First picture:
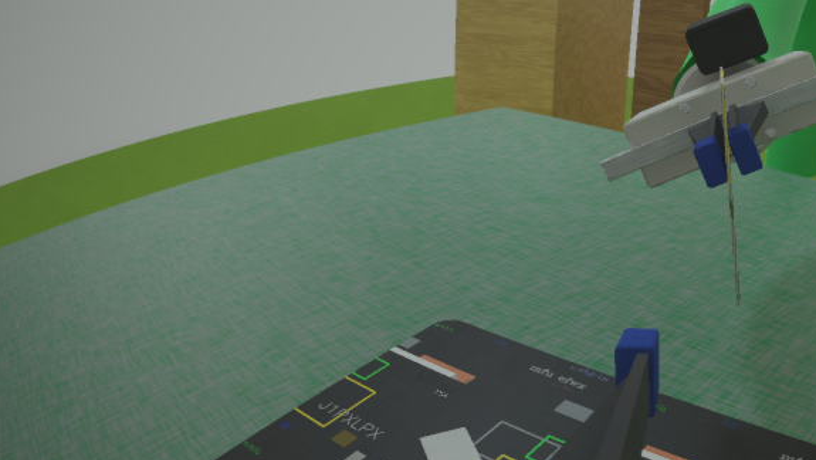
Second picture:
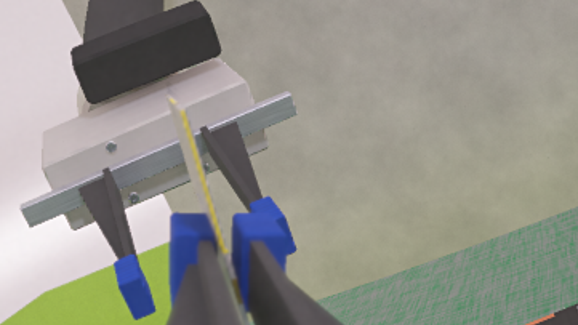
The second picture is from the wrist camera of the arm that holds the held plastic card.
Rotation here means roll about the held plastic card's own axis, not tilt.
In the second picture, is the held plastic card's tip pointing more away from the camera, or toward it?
away
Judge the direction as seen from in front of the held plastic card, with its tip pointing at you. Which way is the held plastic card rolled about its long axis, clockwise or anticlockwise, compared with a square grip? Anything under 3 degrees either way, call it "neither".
clockwise
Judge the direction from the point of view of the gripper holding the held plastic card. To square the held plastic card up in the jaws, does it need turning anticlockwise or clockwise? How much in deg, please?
clockwise, 17.5 degrees
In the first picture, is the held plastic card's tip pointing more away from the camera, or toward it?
toward
